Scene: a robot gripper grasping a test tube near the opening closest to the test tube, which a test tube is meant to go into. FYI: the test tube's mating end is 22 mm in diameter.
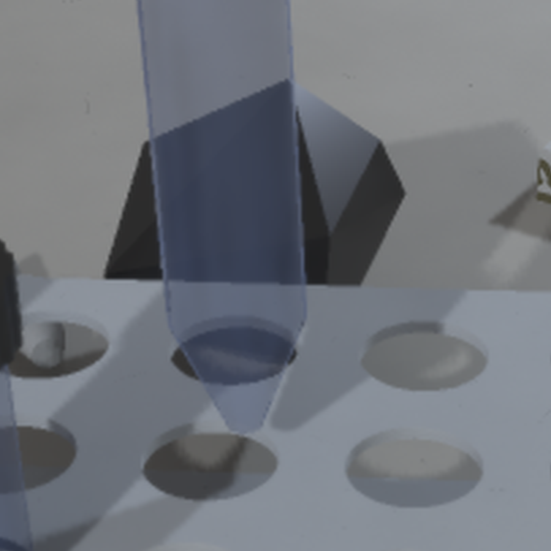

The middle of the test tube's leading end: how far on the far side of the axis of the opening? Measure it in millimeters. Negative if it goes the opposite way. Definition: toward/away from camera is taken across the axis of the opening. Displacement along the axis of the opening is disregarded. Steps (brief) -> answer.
Tip at [245, 425], opening at [210, 459]
Gap along the axis ≈ 7.7 mm
Pushed straight in, it lands at [247, 464]
Its miss has a component of 6.5 px nearer to the camera
Scale that way ≈ 3.51 px/mm
Offset = 6.5 / 3.51 = 1.9 mm
Answer: -1.9

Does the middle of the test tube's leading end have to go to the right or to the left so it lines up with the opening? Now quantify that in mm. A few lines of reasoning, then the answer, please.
Tip at [245, 425], opening at [210, 459]
Gap along the axis ≈ 7.7 mm
Pushed straight in, it lands at [247, 464]
Its miss has a component of 37.0 px to the right
Scale that way ≈ 6.07 px/mm
Offset = 37.0 / 6.07 = 6.1 mm
Answer: Left, 6.1 mm

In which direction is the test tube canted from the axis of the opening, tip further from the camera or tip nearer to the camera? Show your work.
If it were straight, the test tube would be seen about 56° from end-on
It's seen about 60° from end-on
Its back end leans 60 - 56 = 4° further from the camera, so its tip points nearer to the camera
Answer: Nearer
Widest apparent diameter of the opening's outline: 138 px
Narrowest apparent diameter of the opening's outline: 79 px
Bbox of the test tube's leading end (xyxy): [228, 416, 262, 433]
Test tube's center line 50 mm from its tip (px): [223, 135]
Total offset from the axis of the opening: 6.4 mm
